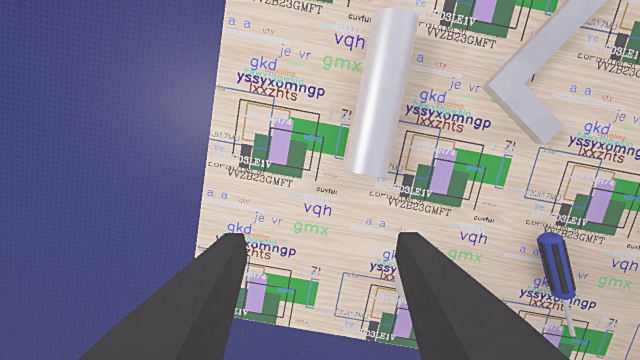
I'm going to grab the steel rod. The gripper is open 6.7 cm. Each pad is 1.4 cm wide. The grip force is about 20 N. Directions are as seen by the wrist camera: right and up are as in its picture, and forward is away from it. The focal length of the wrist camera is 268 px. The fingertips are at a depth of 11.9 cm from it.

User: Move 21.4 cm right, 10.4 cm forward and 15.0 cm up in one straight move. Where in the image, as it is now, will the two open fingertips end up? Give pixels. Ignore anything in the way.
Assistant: (537, 34) and (618, 34)

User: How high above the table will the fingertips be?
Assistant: 3.0 cm

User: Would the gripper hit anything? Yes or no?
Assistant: No

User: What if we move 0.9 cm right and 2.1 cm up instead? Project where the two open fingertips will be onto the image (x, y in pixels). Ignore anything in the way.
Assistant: (266, 197) and (416, 196)

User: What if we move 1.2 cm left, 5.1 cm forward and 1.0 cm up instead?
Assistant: (249, 209) and (354, 208)

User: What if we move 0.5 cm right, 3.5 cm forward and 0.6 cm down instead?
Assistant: (271, 239) and (387, 239)

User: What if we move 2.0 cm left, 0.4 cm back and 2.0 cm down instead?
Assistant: (196, 294) and (351, 293)
